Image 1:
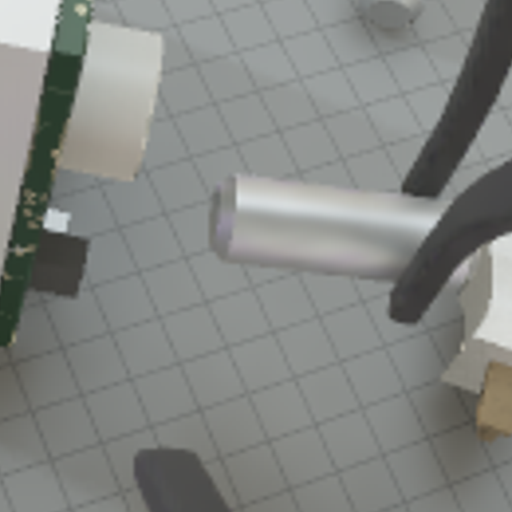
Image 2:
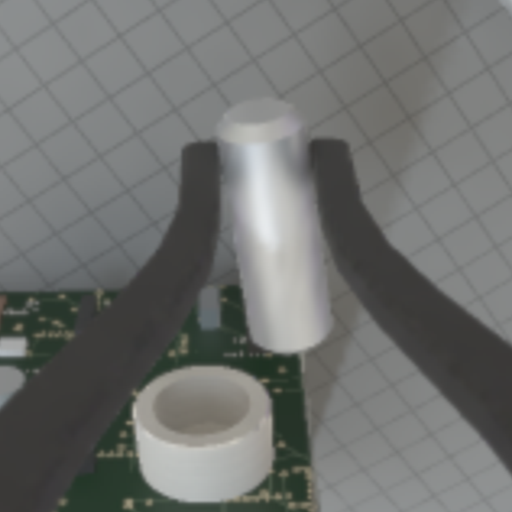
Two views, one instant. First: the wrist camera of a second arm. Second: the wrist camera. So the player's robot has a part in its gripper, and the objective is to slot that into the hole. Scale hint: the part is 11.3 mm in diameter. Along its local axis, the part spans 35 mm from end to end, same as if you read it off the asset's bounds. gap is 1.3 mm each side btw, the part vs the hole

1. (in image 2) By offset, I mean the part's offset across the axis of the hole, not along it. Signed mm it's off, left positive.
-13.2 mm

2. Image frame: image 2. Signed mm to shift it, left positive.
13.2 mm

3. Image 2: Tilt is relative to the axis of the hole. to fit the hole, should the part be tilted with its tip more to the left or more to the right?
left

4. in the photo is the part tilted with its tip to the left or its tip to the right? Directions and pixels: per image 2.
right

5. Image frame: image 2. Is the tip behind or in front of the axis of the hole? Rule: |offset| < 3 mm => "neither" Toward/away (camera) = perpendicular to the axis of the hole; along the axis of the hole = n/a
neither
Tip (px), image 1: (213, 216)
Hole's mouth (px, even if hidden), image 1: (148, 108)
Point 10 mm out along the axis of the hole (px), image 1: (223, 124)
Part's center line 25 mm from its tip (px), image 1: (402, 239)
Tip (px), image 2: (292, 337)
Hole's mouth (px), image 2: (201, 404)
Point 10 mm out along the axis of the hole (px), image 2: (196, 348)
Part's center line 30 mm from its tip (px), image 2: (263, 143)
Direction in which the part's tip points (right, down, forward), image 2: [0.14, 0.95, 0.29]
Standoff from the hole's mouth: 10.4 mm
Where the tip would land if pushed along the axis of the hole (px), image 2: (294, 395)
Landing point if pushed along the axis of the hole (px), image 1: (133, 199)
